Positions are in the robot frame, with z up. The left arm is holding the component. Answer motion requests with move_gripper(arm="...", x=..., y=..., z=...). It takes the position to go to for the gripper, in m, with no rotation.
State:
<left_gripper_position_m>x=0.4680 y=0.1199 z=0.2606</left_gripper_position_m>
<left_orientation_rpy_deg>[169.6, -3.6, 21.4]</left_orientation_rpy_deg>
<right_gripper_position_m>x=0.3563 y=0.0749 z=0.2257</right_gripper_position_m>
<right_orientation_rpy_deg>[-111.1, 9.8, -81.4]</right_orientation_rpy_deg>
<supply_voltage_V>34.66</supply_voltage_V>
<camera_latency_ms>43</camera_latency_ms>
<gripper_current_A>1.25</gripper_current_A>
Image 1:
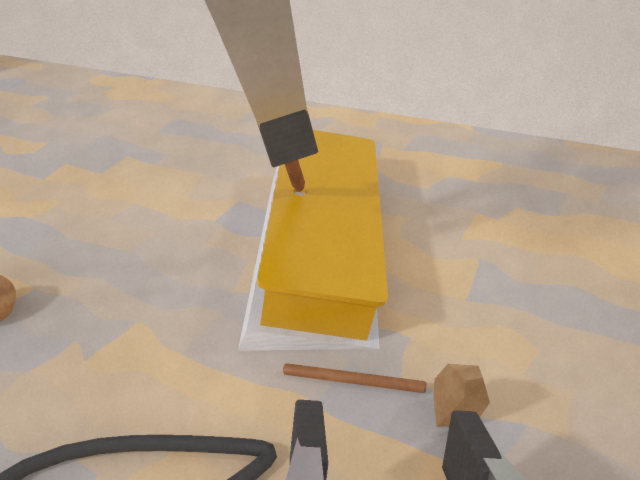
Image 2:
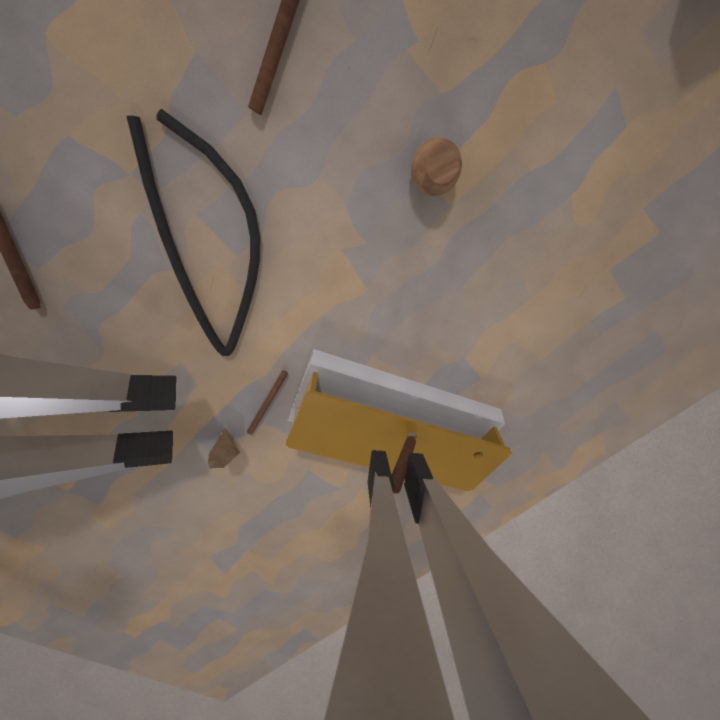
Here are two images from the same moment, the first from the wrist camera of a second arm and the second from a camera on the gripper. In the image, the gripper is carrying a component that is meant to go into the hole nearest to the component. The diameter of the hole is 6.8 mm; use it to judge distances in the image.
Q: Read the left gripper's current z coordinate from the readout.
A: 0.2606
